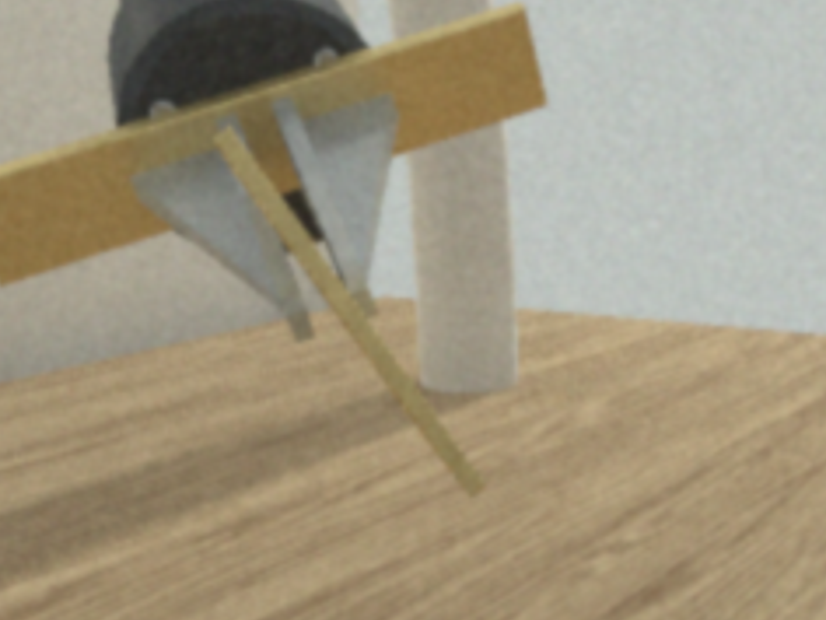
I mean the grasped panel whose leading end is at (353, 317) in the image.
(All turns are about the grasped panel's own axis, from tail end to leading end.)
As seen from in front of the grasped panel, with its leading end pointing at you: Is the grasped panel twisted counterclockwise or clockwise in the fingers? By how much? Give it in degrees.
16 degrees counterclockwise
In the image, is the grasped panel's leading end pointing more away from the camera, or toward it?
Toward
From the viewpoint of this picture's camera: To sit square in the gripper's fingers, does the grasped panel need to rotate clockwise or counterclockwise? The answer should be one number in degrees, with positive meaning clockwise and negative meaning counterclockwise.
16
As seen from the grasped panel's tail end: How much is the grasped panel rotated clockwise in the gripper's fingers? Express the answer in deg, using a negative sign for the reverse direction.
16
